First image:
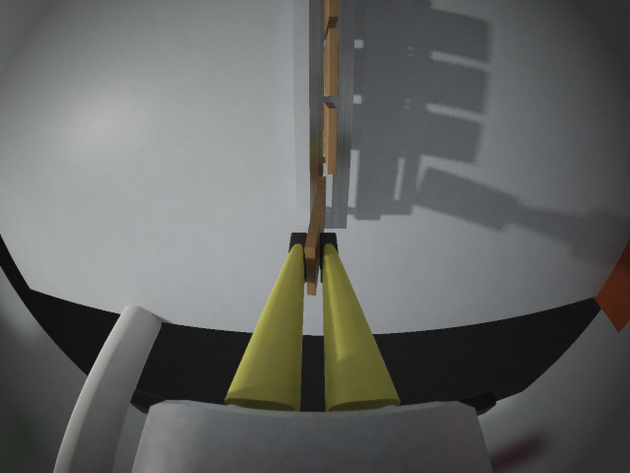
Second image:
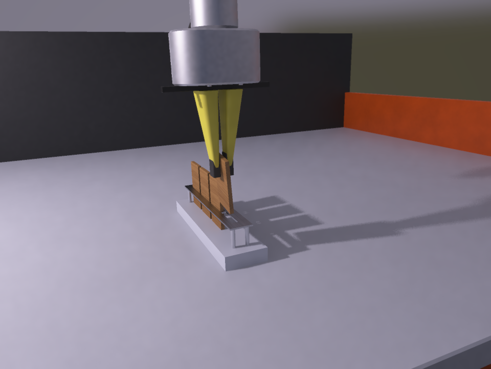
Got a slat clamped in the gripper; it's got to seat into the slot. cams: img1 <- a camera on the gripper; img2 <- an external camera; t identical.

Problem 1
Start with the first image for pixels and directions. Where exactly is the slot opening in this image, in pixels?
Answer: x=327, y=188
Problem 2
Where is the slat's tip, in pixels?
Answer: x=322, y=199
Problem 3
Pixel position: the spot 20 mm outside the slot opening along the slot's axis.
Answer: x=328, y=199
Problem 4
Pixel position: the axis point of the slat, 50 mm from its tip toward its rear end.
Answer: x=314, y=251
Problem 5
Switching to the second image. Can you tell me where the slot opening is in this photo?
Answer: x=229, y=217
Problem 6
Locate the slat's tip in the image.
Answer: x=226, y=206
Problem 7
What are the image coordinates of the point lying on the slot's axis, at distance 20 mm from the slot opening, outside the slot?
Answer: x=228, y=201
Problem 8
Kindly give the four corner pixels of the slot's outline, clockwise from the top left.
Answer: x=221, y=212, x=226, y=211, x=238, y=221, x=232, y=222
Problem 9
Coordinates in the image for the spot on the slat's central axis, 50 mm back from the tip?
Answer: x=222, y=169
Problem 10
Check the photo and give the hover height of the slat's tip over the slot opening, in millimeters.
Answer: 14.5 mm
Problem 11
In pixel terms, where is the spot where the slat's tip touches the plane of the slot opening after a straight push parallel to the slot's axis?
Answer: x=226, y=218
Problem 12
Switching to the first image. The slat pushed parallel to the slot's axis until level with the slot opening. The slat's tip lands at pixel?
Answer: x=321, y=191
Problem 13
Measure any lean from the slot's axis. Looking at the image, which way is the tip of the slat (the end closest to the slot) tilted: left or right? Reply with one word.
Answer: right
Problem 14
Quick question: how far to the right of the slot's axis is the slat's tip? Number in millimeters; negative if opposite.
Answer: -4.4
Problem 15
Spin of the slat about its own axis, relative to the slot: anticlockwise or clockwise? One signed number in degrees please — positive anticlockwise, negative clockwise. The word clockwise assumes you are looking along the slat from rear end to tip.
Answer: 0
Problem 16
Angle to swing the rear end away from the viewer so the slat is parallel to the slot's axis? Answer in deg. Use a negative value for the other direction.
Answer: -8
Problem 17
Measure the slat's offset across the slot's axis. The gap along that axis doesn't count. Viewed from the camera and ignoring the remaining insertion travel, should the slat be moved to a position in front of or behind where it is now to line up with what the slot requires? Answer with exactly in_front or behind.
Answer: in_front
